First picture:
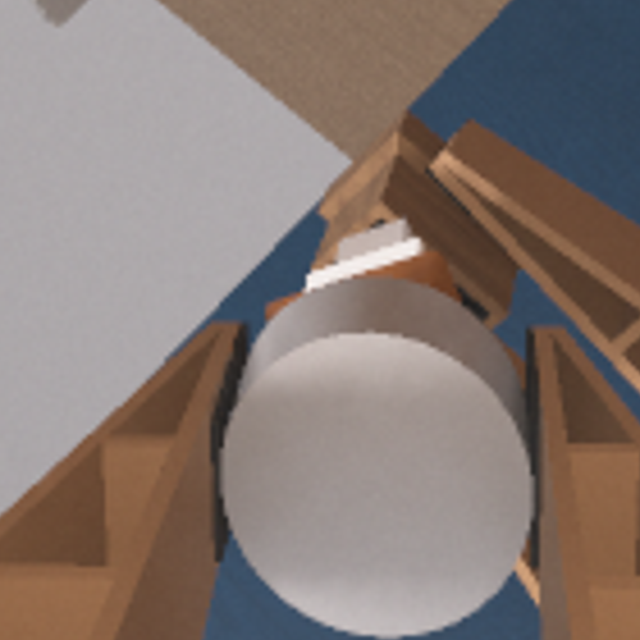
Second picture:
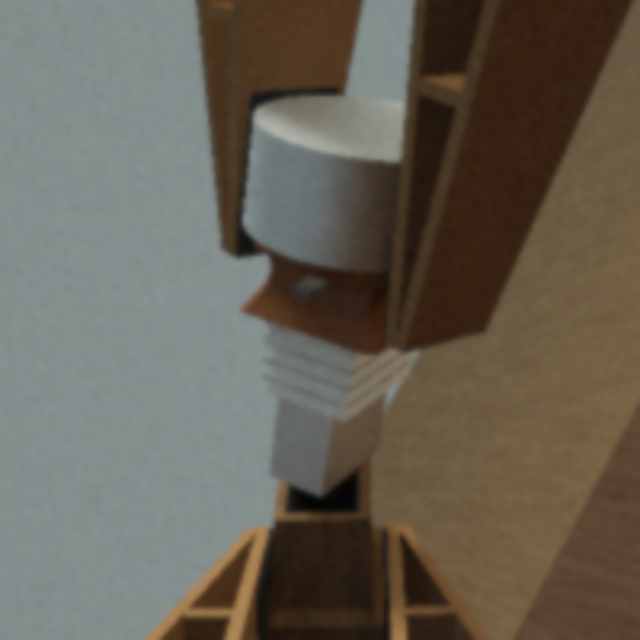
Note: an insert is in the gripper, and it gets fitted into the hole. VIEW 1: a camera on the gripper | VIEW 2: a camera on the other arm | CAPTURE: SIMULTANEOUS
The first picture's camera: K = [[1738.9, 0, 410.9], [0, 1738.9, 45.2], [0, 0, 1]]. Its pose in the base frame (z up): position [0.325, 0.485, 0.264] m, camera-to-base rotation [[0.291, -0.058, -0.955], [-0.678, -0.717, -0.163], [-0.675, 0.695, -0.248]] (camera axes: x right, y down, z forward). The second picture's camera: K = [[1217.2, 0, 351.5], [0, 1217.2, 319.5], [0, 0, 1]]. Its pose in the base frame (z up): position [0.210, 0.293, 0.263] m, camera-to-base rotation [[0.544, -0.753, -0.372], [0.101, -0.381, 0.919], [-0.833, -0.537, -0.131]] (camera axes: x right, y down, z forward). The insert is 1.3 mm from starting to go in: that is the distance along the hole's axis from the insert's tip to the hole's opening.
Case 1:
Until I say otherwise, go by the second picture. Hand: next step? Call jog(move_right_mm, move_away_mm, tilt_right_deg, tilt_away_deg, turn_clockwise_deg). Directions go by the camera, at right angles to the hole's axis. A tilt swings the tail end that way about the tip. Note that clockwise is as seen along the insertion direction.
jog(-0.1, -1.7, -9, 1, -28)

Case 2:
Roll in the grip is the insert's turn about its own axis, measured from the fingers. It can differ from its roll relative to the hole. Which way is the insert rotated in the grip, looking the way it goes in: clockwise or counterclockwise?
counterclockwise

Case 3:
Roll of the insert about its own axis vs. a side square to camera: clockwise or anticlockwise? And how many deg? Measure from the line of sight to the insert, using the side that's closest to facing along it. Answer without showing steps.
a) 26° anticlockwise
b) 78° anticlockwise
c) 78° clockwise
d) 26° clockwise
d
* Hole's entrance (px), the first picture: (409, 291)
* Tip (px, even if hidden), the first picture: (396, 287)
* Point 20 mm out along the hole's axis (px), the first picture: (382, 382)
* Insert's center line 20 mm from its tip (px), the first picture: (389, 361)
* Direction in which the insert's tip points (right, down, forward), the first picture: [0.03, -0.25, 0.97]
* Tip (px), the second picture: (325, 464)
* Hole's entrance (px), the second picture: (324, 479)
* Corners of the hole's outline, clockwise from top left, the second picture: (297, 450), (356, 450), (354, 510), (290, 511)
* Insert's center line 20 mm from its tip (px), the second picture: (344, 327)
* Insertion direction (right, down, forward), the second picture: [0.02, 0.92, 0.38]
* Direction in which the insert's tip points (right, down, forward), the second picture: [-0.13, 0.91, 0.39]
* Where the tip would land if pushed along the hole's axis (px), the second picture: (325, 472)
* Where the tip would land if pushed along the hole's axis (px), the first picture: (398, 281)
